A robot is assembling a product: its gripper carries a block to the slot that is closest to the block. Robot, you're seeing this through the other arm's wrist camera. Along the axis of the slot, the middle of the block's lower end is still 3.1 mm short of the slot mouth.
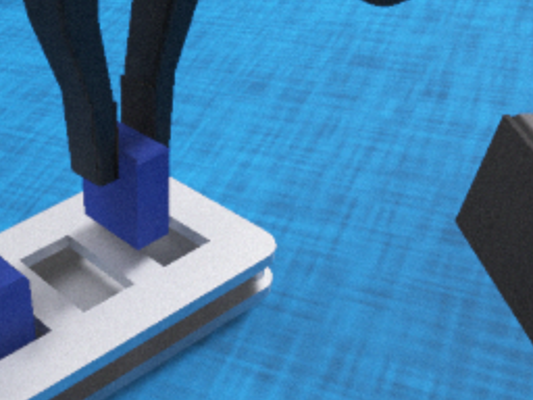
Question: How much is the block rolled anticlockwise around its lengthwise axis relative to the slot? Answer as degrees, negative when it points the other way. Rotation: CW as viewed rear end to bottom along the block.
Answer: 0.0
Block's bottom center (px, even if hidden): (125, 226)
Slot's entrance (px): (151, 230)
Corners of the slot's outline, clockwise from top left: (95, 220), (140, 197), (211, 240), (164, 267)
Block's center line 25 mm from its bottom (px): (123, 148)
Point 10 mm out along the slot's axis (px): (151, 200)
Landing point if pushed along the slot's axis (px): (125, 235)
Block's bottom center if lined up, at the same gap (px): (151, 221)
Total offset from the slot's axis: 7.3 mm
